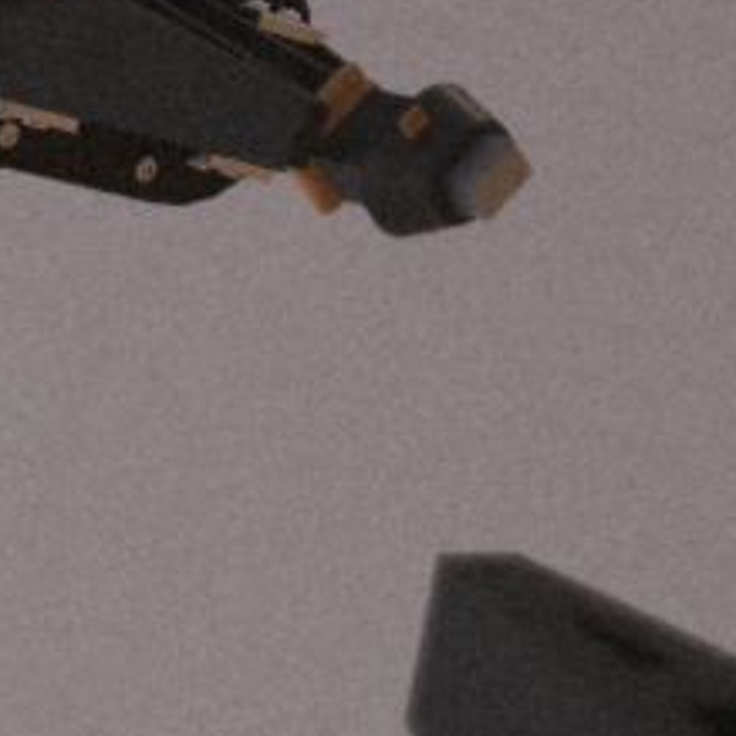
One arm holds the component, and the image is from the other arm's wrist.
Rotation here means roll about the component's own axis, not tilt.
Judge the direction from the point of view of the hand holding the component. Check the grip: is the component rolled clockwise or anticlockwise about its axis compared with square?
anticlockwise
